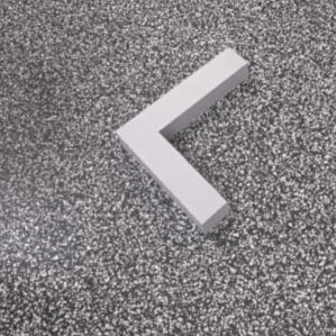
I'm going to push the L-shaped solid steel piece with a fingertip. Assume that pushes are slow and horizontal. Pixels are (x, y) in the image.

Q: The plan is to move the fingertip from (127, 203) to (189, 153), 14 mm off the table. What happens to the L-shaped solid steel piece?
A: It slides, and turns counterclockwise by about 15° (seen from above).
